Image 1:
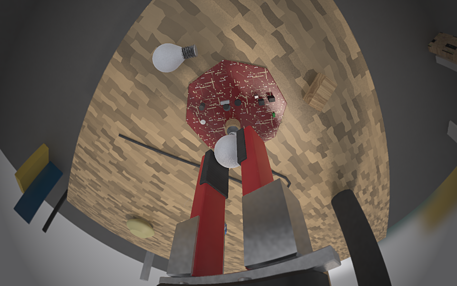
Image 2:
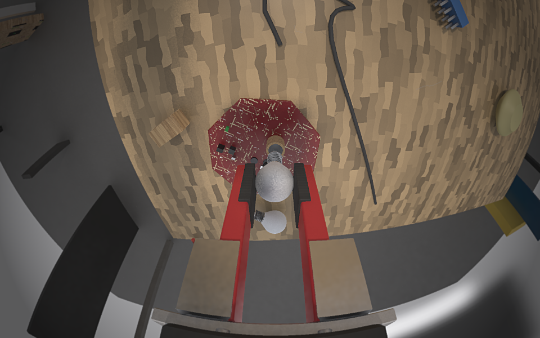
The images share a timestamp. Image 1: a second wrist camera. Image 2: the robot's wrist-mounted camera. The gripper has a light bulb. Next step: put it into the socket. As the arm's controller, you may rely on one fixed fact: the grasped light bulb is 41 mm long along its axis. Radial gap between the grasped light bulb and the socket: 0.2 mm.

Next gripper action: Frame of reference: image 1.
Swing the light bulb's rear end 5.3° to the right and 7.8° away from the viewer, pivoting on its leading end. Shift the light bulb 1.0 mm to the left. Then push it straight in.
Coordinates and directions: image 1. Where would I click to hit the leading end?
[233, 137]
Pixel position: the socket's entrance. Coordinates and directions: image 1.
[232, 131]
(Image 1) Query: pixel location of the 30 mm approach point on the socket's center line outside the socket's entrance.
[232, 148]
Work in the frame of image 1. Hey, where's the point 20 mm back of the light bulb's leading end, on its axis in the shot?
[231, 146]
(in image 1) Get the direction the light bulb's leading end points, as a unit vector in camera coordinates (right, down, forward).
[0.12, -0.45, 0.89]
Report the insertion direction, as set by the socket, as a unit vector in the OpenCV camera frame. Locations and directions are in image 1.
[0.02, -0.56, 0.83]
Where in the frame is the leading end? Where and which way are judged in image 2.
[274, 156]
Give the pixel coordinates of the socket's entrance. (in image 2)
[275, 150]
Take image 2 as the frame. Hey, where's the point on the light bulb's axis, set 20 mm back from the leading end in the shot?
[274, 174]
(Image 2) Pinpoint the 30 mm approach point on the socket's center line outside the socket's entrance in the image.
[275, 171]
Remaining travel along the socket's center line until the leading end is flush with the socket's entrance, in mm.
11.2 mm
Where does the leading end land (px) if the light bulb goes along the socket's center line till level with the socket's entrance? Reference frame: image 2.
[274, 149]
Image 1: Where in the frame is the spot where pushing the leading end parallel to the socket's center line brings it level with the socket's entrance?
[233, 131]
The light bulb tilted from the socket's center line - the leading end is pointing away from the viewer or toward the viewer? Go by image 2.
Toward
